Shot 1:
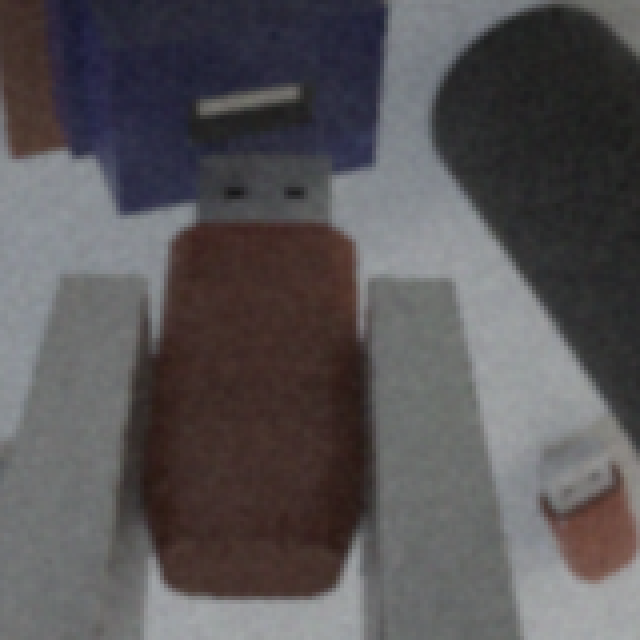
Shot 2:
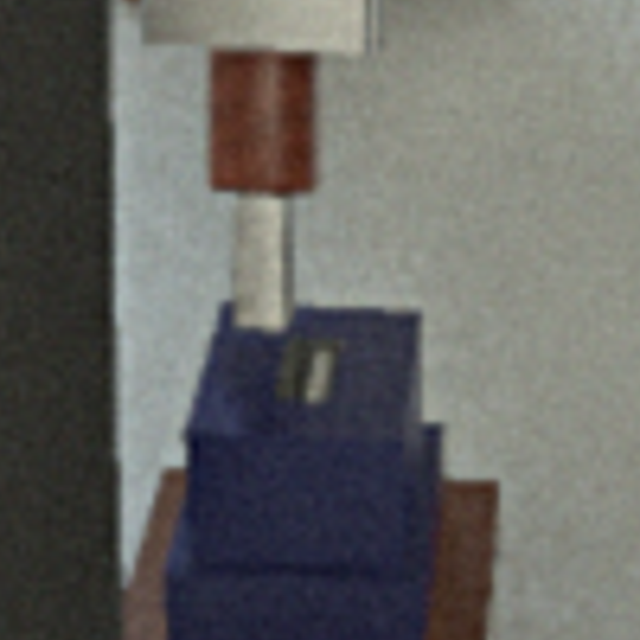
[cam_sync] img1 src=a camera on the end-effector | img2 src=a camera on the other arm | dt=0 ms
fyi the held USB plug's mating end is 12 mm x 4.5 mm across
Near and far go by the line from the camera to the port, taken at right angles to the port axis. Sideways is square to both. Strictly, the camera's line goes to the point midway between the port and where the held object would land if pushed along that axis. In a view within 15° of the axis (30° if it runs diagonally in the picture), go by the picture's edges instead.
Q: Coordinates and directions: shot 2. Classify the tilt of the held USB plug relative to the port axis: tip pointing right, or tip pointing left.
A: left

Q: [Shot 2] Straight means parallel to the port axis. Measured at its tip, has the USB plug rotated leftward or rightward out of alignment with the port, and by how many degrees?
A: Leftward, 2°

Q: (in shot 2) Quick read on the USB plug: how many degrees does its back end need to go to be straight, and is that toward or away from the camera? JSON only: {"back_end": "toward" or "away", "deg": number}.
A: {"back_end": "toward", "deg": 20}

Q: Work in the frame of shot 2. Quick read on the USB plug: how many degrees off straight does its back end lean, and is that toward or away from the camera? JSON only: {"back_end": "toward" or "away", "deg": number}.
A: {"back_end": "away", "deg": 20}

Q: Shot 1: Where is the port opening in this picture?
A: [251, 113]

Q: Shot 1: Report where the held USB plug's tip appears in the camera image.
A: [266, 172]

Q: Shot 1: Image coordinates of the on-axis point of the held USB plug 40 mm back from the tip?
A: [251, 524]

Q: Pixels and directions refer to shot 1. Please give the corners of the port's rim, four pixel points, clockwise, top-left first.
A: [186, 102], [315, 80], [313, 123], [187, 146]

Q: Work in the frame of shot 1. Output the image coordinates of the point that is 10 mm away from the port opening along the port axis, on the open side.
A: [288, 175]

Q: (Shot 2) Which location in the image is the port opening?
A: [308, 368]

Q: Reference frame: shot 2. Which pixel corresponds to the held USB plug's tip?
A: [263, 324]

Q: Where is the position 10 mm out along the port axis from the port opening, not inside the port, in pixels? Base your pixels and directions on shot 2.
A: [306, 268]

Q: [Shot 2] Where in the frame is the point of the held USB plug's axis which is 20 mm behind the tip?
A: [266, 99]

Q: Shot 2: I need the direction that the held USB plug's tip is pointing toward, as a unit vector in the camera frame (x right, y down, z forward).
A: [-0.05, 0.98, 0.18]

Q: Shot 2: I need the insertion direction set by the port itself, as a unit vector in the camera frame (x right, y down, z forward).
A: [-0.08, 0.86, 0.51]

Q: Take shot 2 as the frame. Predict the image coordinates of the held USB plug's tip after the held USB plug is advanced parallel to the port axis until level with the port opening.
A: [264, 366]

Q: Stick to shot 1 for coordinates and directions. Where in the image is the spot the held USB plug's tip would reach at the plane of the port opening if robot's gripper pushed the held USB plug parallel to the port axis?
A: [251, 146]

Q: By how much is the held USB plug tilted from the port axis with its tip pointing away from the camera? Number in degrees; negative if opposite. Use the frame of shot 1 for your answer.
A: 8
